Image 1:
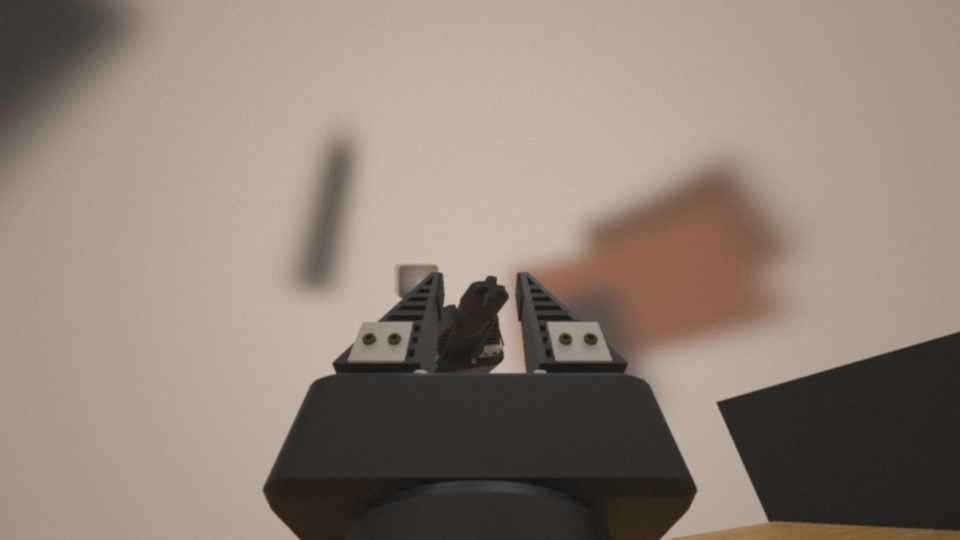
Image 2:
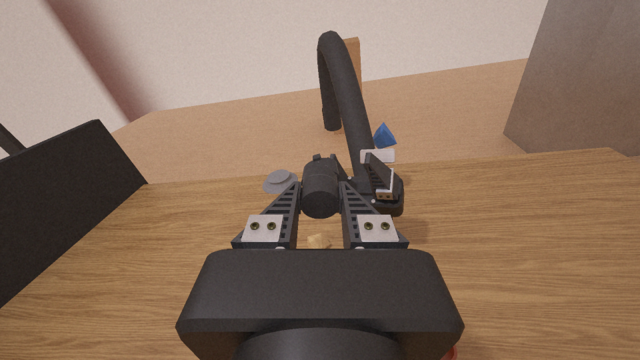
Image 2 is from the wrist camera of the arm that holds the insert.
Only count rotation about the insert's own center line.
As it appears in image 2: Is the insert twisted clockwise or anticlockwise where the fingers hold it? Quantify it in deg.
Anticlockwise, 17°
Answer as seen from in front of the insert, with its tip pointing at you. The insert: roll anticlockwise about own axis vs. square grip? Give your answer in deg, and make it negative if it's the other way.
-17
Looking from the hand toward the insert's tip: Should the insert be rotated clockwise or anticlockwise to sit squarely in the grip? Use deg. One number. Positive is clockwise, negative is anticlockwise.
17
